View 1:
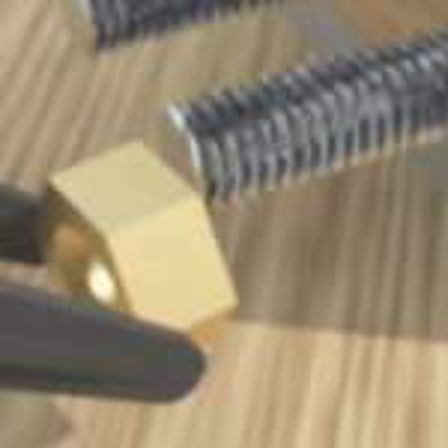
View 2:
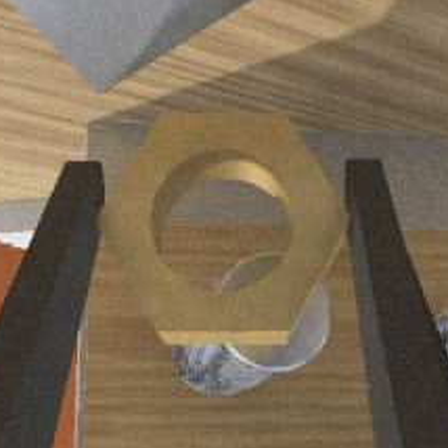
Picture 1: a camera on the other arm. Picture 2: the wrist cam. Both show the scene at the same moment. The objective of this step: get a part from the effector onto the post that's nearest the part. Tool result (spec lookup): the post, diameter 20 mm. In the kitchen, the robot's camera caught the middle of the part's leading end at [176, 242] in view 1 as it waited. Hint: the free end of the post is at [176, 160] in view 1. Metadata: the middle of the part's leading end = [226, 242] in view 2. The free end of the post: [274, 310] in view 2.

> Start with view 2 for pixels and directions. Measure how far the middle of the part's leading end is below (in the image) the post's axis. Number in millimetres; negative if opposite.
-10
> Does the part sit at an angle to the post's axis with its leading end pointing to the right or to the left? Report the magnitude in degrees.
Right, 11 degrees
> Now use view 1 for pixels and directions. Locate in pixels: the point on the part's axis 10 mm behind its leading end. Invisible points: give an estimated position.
[124, 266]
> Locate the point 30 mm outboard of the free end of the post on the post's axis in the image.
[3, 211]
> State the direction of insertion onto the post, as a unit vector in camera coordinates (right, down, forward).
[0.90, -0.26, 0.35]
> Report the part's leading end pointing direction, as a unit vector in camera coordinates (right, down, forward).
[0.80, -0.36, 0.47]
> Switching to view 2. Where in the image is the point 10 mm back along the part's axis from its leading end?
[224, 229]
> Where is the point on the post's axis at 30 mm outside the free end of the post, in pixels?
[316, 282]
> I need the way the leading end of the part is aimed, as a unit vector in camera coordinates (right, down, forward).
[0.03, 0.27, 0.96]
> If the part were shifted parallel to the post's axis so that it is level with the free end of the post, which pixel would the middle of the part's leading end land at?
[222, 247]
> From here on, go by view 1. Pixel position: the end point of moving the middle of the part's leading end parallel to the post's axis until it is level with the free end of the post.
[199, 235]
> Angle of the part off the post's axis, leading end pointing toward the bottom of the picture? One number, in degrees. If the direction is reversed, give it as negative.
-7
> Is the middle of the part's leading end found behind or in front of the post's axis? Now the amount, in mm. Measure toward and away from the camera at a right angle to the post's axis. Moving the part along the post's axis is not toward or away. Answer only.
0 mm
